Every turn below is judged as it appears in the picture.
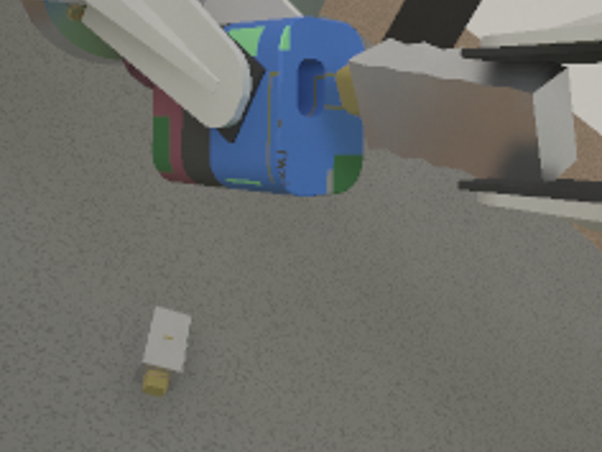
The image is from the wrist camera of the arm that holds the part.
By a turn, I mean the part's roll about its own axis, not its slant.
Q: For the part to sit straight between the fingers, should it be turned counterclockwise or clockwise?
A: clockwise

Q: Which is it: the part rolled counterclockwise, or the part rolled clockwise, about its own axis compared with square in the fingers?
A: counterclockwise
